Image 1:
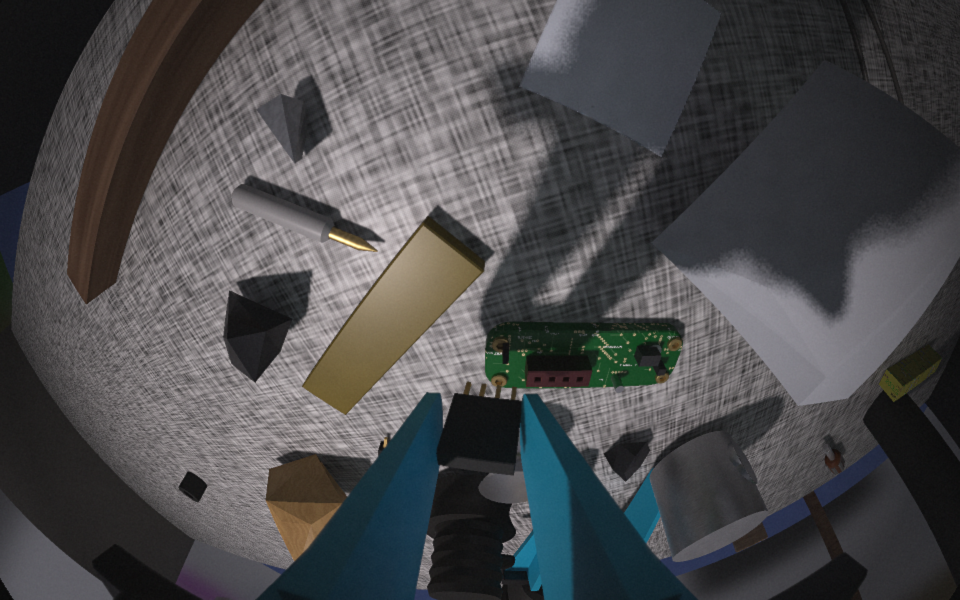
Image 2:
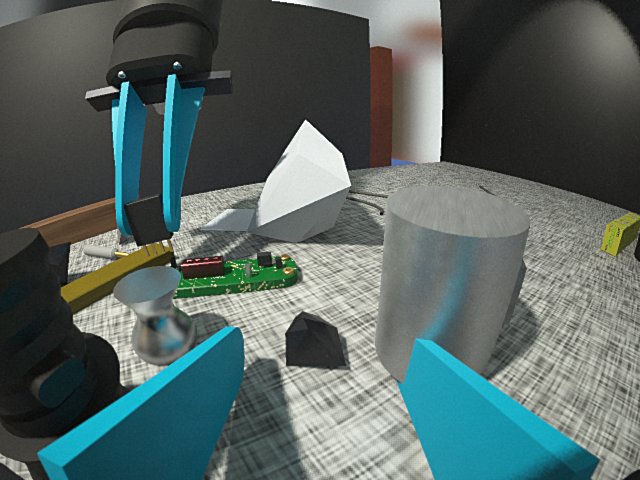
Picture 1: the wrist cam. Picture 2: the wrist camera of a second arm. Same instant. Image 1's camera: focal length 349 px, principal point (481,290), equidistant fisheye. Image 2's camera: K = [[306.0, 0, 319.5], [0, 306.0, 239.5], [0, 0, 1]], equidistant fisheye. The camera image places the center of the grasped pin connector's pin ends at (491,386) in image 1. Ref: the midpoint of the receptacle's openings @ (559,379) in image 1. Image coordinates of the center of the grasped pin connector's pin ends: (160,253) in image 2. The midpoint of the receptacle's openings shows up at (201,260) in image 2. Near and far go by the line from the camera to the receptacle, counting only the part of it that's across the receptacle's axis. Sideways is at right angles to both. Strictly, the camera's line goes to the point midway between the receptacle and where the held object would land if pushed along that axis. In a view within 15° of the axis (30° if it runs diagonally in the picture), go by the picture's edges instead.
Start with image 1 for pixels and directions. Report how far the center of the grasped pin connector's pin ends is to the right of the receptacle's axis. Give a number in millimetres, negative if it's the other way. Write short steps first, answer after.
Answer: Tip at (491,386), receptacle at (559,379)
Gap along the axis ≈ 5.4 mm
Pushed straight in, it lands at (491,375)
Its miss has a component of 67.1 px left
Scale that way ≈ 2.88 px/mm
Offset = 67.1 / 2.88 = 23.3 mm
Answer: -23.3

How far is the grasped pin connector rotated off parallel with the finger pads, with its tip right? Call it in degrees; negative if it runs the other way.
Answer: +9

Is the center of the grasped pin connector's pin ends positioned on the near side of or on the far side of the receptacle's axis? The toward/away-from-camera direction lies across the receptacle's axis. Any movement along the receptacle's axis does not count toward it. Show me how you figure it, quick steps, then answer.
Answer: Image 1: tip at (491,386), receptacle at (559,379)
Image 2: tip at (160,253), receptacle at (201,260)
Let g be the gap along the axis, d the offset away from image 1's camera, and s the offset to the right in image 1
s ≈ -23.3 mm
In image 1 it looks -2.5 mm out along the axis: 0.7 g + 0.71 d + 0.1 s = -2.5
In image 2 it looks 7.8 mm out along the axis: 0.91 g - 0.41 d - 0.03 s = 7.8
Solving: g = 5.3 mm, d = -5.5 mm
Answer: Near side

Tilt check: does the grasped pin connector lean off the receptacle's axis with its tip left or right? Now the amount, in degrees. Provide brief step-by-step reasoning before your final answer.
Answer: Tip at (491,386)
30 mm back along its center line: (476,459)
If it were straight, that would be at (489,460)
The difference has a component of 13.5 px left
At about 3.67 px/mm, that's 13.5 / 3.67 = 3.7 mm
Its rear end leans asin(3.7 / 30) = 7° that way, so its tip points right
Answer: Right, 7°

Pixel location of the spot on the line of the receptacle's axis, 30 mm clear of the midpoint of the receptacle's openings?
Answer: (572,448)

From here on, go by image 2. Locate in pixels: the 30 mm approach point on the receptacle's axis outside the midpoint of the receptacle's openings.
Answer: (192,207)

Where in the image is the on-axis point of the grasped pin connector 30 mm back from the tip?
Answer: (143,202)

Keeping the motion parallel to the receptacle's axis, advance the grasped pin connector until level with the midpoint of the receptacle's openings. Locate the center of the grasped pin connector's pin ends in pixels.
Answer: (162,262)
